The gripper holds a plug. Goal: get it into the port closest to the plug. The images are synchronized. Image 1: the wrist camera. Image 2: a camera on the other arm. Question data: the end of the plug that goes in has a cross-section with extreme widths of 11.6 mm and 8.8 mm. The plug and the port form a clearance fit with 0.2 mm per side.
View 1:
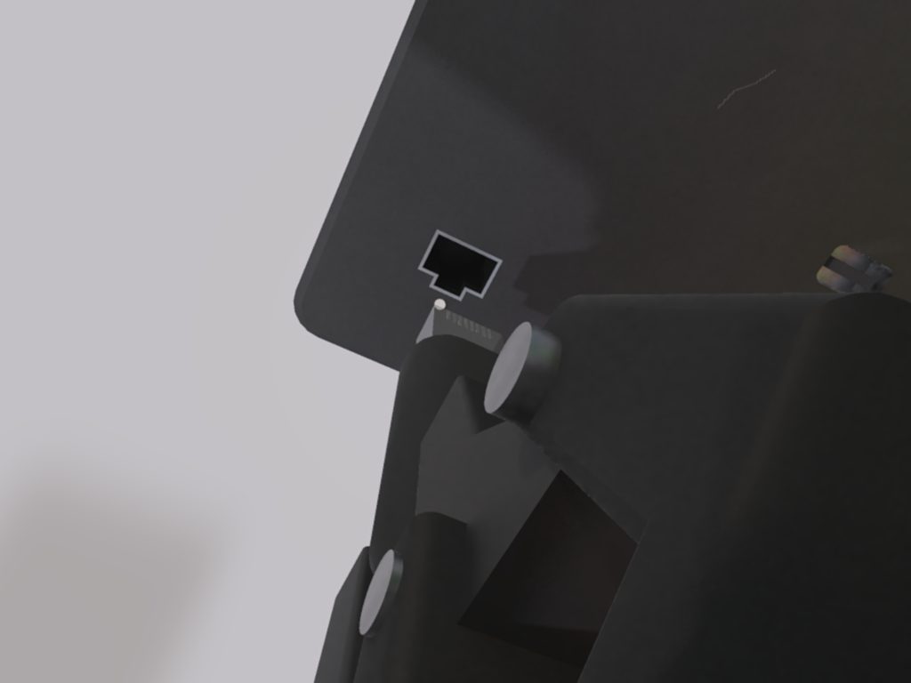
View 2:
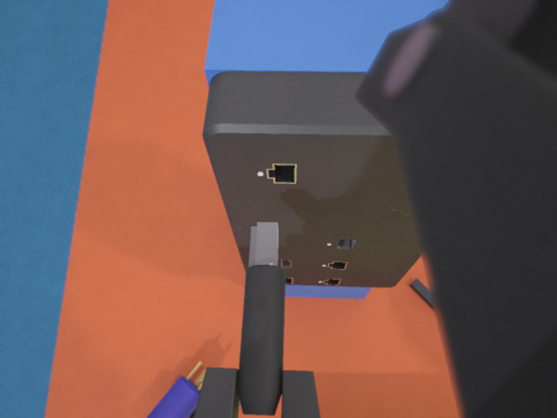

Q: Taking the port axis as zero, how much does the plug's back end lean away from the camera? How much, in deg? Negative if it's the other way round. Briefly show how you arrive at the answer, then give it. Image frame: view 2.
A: If it were straight, the plug would be seen about 67° from end-on
It's seen about 66° from end-on
Its back end leans 67 - 66 = 1° nearer to the camera, so its tip points further from the camera
=> -1

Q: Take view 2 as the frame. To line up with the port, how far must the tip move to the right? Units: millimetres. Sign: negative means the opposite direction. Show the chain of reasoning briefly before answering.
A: Tip at (268, 229), port at (284, 174)
Gap along the axis ≈ 20.2 mm
Pushed straight in, it lands at (271, 176)
Its miss has a component of 13.4 px to the left
Scale that way ≈ 2.84 px/mm
Offset = 13.4 / 2.84 = 4.7 mm
=> 4.7

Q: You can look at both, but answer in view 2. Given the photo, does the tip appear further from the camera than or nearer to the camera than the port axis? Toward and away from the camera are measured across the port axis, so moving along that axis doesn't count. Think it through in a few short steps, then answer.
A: View 2: tip at (268, 229), port at (284, 174)
View 1: tip at (459, 336), port at (460, 264)
Let g be the gap along the axis, d the offset away from view 2's camera, and s the offset to the right in view 2
s ≈ -4.7 mm
In view 2 it looks 18.4 mm out along the axis: 0.86 g + 0.51 d + 0.01 s = 18.4
In view 1 it looks -0.6 mm across the axis (right is positive): 0.86 d + 0.52 s = -0.6
Solving: g = 20.2 mm, d = 2.1 mm
=> further
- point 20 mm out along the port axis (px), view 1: (461, 305)
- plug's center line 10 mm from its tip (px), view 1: (459, 364)
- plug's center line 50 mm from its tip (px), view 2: (260, 393)
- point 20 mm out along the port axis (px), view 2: (282, 226)
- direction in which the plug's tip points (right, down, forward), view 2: [0.04, -0.89, 0.45]
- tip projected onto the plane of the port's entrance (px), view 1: (458, 291)
